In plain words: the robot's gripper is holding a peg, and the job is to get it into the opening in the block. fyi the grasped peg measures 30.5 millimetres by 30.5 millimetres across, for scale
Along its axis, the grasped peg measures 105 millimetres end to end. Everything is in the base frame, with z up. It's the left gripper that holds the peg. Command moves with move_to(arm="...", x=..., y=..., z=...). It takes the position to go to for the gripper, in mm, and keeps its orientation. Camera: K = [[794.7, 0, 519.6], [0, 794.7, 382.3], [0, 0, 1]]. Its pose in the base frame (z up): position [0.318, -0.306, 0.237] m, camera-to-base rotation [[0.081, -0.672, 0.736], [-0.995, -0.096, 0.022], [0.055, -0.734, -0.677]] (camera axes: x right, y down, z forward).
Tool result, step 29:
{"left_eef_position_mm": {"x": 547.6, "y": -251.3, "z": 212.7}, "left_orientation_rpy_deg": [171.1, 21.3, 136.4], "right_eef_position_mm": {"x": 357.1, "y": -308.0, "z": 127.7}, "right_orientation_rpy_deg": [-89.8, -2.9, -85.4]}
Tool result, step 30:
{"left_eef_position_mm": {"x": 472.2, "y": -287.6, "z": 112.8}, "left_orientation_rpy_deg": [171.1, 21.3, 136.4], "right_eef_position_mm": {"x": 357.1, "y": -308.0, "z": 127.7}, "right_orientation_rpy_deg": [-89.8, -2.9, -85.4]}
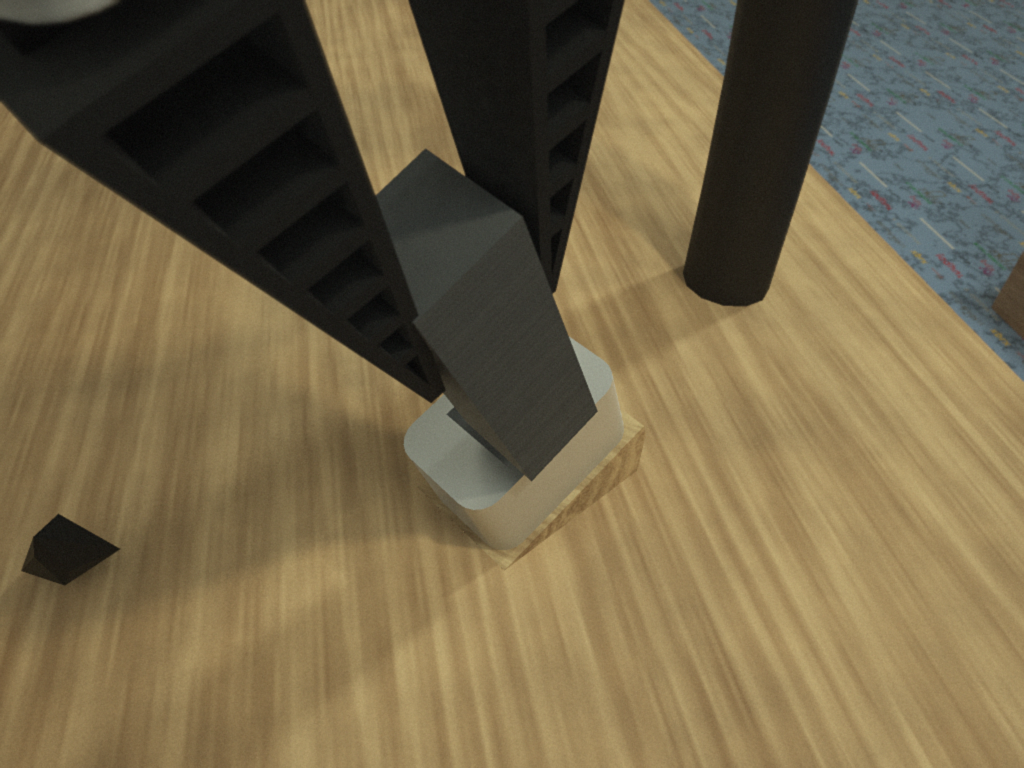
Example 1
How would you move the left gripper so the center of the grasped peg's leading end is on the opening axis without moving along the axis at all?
move_to(arm="left", x=481.2, y=-277.3, z=112.7)
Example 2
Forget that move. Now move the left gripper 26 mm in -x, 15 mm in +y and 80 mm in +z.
move_to(arm="left", x=446.2, y=-272.6, z=192.8)
